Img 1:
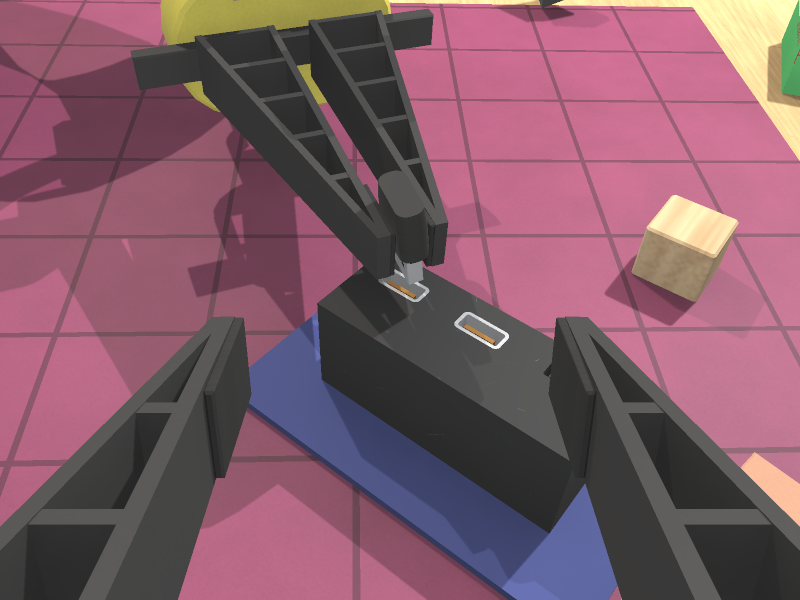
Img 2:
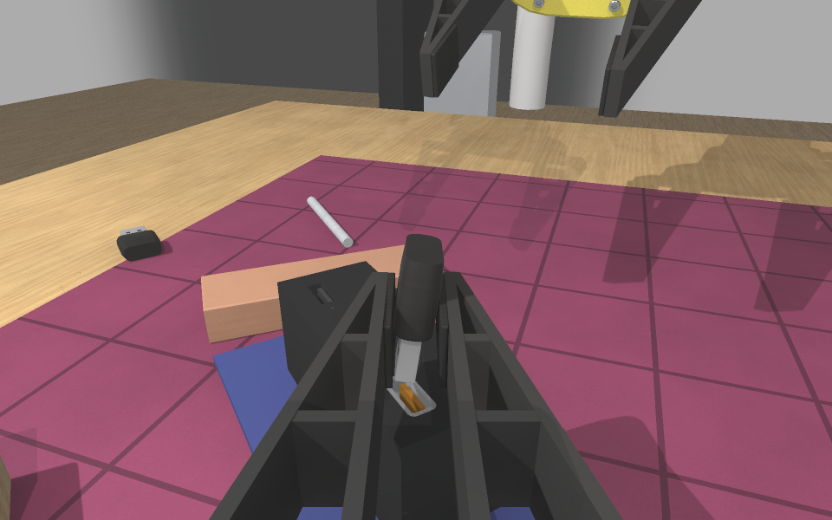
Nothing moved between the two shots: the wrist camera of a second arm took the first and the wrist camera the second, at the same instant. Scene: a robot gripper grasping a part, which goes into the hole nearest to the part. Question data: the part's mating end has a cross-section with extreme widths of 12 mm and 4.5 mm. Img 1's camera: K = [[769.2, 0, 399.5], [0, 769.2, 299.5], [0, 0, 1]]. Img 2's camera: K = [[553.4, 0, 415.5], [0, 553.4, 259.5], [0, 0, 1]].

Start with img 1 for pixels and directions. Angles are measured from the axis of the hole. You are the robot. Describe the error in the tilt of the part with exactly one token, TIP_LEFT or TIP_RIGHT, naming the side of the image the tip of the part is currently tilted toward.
TIP_RIGHT
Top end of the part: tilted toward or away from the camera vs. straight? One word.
toward
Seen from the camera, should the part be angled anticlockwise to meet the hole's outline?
Yes
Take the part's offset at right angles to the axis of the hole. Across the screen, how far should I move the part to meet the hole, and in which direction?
1 mm to the left
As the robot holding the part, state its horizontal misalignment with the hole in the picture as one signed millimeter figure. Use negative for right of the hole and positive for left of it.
-1 mm
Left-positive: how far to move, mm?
1 mm
